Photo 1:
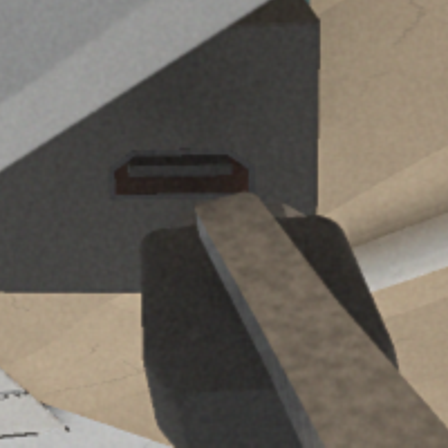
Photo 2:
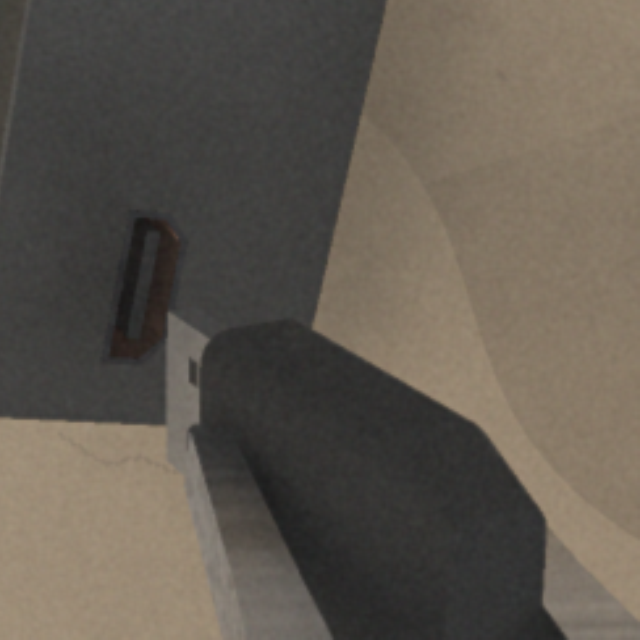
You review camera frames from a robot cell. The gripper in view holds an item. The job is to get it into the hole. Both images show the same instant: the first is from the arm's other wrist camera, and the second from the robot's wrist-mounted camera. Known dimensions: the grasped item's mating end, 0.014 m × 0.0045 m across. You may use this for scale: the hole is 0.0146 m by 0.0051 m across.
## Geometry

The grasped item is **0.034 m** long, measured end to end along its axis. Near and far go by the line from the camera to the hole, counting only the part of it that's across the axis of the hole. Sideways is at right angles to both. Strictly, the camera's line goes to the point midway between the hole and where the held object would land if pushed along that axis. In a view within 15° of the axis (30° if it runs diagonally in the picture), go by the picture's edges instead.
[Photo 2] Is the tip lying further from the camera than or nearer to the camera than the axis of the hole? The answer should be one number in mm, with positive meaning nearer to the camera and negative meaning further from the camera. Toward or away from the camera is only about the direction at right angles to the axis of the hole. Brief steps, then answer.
Photo 2: tip at [187, 381], hole at [146, 289]
Photo 1: tip at [234, 226], hole at [180, 174]
Let g be the gap along the axis, d the offset away from photo 2's camera, and s the offset to the right in photo 2
s ≈ -2.5 mm
In photo 2 it looks 8.1 mm out along the axis: 0.55 g + 0.83 d + 0.02 s = 8.1
In photo 1 it looks 6.1 mm out along the axis: 0.54 g - 0.47 d - 0.7 s = 6.1
Solving: g = 10.5 mm, d = 2.8 mm
=> -2.8

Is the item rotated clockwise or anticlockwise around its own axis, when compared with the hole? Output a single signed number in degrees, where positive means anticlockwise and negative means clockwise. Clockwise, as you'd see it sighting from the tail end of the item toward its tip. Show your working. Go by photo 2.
Across its tip, its midline runs from [187, 454] to [188, 306]
Matched to the hole, that would run from [177, 456] to [198, 305]
So it's rolled about 9° anticlockwise
=> 9

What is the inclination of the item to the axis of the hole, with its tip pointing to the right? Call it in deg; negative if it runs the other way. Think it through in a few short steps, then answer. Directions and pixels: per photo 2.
Tip at [187, 381]
30 mm back along its center line: [450, 578]
If it were straight, that would be at [383, 620]
The difference has a component of 79.0 px to the right
At about 15.5 px/mm, that's 79.0 / 15.5 = 5.1 mm
Its tail end leans asin(5.1 / 30) = 10° that way, so its tip points to the left
=> -10
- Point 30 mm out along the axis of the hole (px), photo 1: [236, 361]
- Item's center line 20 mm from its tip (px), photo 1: [258, 332]
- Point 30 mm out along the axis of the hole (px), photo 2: [307, 473]
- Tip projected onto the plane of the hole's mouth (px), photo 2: [142, 325]
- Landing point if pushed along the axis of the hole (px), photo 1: [215, 171]
